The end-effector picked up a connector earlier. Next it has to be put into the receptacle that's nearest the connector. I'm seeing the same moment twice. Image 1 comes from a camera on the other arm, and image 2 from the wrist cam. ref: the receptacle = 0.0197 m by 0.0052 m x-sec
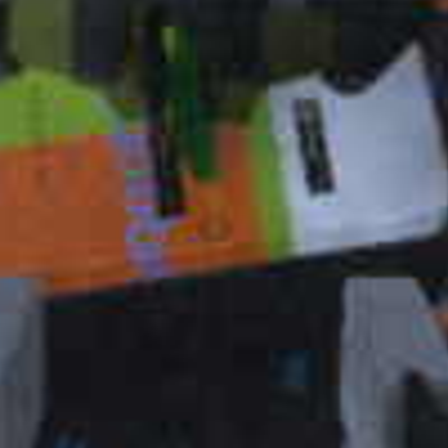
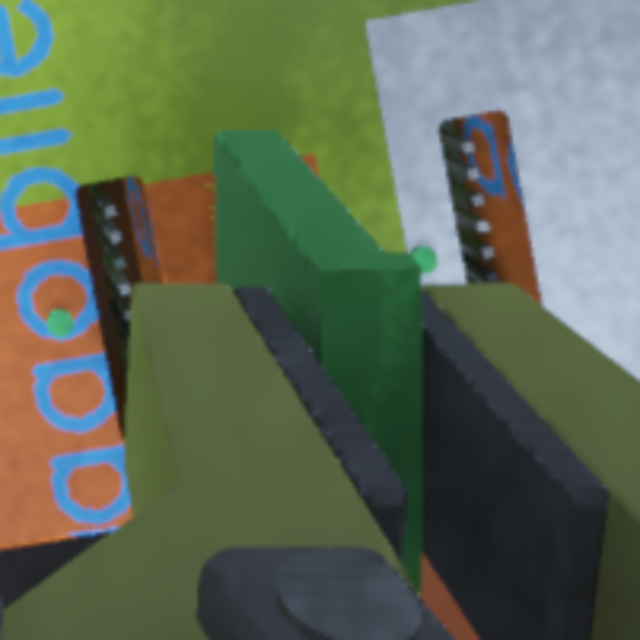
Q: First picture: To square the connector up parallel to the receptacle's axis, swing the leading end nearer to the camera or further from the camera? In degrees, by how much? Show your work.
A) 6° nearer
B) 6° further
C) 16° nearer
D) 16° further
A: Leading end at (205, 132)
20 mm back along its center line: (190, 89)
If it were straight, that would be at (195, 77)
The difference has a component of 10.5 px nearer to the camera
At about 5.3 px/mm, that's 10.5 / 5.3 = 2.0 mm
Its tail end leans asin(2.0 / 20) = 6° that way, so its leading end points further from the camera
Final answer: A
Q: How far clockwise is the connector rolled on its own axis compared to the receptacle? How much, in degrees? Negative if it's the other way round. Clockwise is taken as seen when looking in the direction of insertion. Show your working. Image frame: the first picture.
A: Across its leading end, its midline runs from (193, 133) to (218, 132)
Matched to the receptacle, that would run from (193, 134) to (218, 130)
So it's rolled about 8° clockwise
Final answer: 8
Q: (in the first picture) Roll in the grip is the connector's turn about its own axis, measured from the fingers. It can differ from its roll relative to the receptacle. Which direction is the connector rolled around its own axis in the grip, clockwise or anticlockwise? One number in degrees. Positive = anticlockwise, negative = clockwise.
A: 3
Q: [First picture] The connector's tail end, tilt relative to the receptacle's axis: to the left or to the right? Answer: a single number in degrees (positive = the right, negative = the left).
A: -4
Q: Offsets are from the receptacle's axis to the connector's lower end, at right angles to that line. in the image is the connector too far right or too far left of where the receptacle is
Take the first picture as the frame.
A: too far right
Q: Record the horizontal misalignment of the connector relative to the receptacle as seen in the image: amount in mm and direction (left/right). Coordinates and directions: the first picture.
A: 8.3 mm right
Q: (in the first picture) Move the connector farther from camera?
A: No
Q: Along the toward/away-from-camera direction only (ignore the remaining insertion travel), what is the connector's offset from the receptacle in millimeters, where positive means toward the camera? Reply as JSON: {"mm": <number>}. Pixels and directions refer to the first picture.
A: {"mm": -3.1}
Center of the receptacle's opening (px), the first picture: (166, 168)
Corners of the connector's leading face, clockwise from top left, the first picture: (193, 84), (217, 83), (218, 182), (192, 183)
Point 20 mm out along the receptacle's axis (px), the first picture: (152, 116)
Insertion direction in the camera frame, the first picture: [0.02, 0.46, 0.89]
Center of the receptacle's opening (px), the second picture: (131, 309)
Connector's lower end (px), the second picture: (247, 258)
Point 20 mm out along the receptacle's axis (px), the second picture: (204, 432)
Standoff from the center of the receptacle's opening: 4.1 mm
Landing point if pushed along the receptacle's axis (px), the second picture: (230, 240)
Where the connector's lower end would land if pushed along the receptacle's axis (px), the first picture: (207, 142)
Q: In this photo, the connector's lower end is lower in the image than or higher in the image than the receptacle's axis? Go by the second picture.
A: Higher
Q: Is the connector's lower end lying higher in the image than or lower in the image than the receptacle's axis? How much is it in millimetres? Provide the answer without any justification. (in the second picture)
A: Higher, 5.2 mm
